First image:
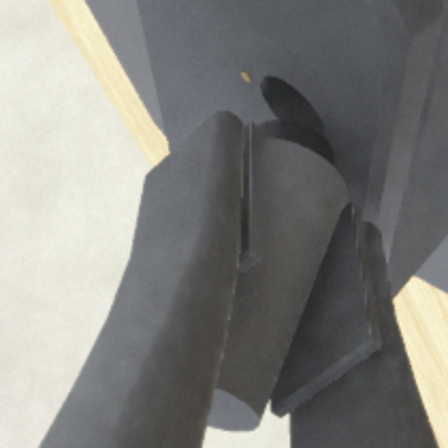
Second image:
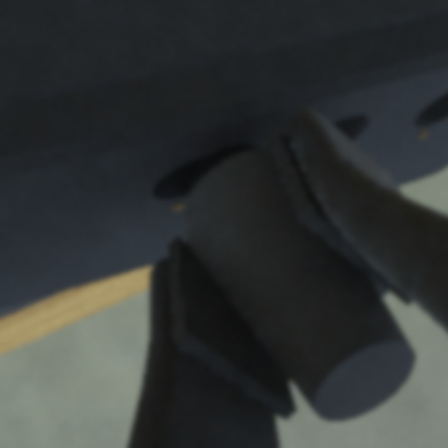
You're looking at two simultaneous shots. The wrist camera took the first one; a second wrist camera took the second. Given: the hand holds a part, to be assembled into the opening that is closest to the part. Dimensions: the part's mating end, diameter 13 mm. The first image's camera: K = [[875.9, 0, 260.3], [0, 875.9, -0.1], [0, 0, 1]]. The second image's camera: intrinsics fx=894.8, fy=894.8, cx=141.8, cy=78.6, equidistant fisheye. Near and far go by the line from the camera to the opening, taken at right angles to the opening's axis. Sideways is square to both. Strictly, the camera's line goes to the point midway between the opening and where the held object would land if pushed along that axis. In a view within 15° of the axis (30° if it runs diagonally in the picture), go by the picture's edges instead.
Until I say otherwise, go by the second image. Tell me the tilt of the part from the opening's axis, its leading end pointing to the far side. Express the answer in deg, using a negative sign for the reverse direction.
27
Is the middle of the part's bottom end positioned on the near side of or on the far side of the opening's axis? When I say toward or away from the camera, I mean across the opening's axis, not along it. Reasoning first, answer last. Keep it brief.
The second image: leading end at [229, 179], opening at [194, 177]
The first image: leading end at [293, 145], opening at [292, 110]
Let g be the gap along the axis, d the offset away from the second image's camera, and s the offset to the right in the second image
s ≈ 4.4 mm
In the second image it looks 2.5 mm out along the axis: 0.94 g + 0.34 d - 0.01 s = 2.5
In the first image it looks 4.0 mm across the axis (down is positive): -0.65 d + 0.76 s = 4.0
Solving: g = 3.1 mm, d = -1.0 mm
=> near side
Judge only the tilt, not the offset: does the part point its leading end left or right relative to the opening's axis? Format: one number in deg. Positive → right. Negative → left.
-5
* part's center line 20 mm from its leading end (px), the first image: [255, 260]
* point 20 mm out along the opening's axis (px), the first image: [198, 199]
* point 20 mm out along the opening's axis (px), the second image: [250, 299]
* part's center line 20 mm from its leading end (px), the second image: [290, 270]
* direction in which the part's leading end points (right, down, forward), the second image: [-0.32, -0.49, 0.81]
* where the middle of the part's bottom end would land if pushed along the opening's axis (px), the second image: [221, 162]
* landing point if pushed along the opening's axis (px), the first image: [306, 132]
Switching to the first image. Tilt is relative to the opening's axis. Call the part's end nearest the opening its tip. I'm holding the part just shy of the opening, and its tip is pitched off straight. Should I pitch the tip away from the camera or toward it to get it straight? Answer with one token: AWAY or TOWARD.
TOWARD
